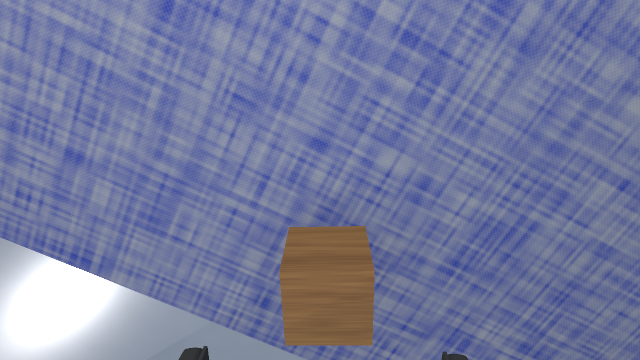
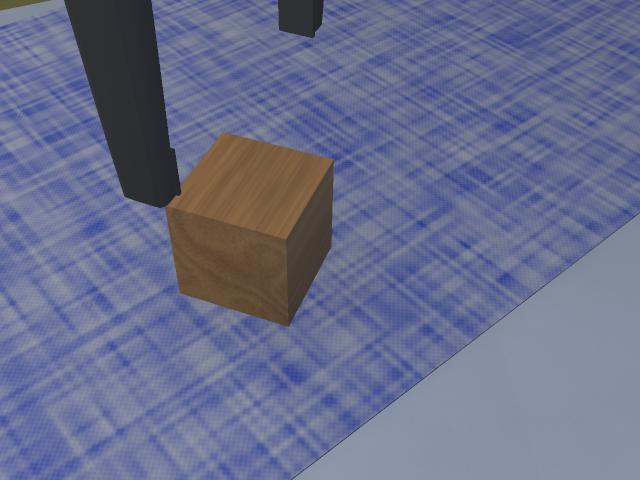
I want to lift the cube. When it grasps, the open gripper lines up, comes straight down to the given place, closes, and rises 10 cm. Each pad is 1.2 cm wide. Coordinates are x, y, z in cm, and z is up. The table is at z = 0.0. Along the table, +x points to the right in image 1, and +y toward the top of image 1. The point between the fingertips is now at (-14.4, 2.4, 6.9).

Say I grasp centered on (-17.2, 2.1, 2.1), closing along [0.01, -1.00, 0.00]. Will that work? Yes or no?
No
